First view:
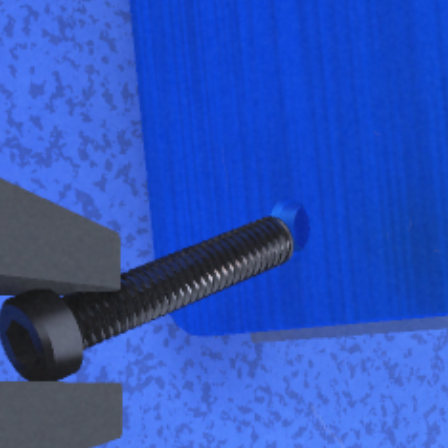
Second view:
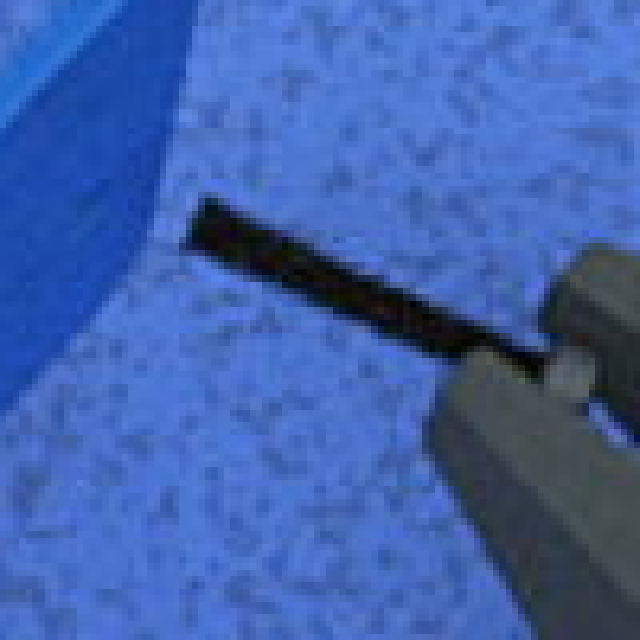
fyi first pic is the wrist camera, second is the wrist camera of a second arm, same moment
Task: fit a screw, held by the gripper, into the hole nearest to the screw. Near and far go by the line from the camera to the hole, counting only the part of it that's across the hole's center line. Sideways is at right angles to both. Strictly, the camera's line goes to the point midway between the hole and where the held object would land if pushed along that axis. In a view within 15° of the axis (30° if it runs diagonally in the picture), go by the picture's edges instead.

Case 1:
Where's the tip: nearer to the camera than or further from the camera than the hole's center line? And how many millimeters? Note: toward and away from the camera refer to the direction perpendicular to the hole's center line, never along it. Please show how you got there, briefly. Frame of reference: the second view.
The second view: tip at (192, 221), hole at (85, 213)
The first view: tip at (277, 239), hole at (288, 227)
Let g be the gap along the axis, d the offset away from the second view's camera, and s the offset downward in the second view
s ≈ -5.2 mm
In the second view it looks 7.4 mm out along the axis: 0.97 g + 0.23 d = 7.4
In the first view it looks 1.3 mm across the axis (down is positive): 0.5 d - 0.86 s = 1.3
Solving: g = 9.1 mm, d = -6.3 mm
So: 6.3 mm nearer

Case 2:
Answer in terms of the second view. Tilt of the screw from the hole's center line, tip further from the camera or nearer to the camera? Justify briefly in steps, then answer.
If it were straight, the screw would be seen about 78° from end-on
It's seen about 85° from end-on
Its tail end leans 85 - 78 = 7° further from the camera, so its tip points nearer to the camera
So: Nearer

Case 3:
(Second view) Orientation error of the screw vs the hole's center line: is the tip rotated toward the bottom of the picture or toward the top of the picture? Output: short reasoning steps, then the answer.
Tip at (192, 221)
30 mm back along its center line: (529, 374)
If it were straight, that would be at (482, 452)
The difference has a component of 91.4 px toward the top of the picture
At about 12.34 px/mm, that's 91.4 / 12.34 = 7.4 mm
Its tail end leans asin(7.4 / 30) = 14° that way, so its tip points toward the bottom of the picture
So: Down
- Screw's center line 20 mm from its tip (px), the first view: (143, 294)
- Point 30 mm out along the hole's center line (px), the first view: (84, 231)
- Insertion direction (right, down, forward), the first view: [0.77, -0.10, 0.64]
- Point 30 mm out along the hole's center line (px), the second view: (361, 437)
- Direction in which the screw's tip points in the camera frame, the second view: [-0.90, -0.37, 0.24]
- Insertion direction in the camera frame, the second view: [-0.74, -0.55, 0.38]
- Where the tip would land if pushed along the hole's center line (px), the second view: (109, 154)
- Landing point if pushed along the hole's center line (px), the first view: (333, 237)

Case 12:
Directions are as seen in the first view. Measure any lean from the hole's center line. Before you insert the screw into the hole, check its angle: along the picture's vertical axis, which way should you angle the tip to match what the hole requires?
Down

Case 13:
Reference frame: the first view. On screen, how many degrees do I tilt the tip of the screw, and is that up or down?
16°, down
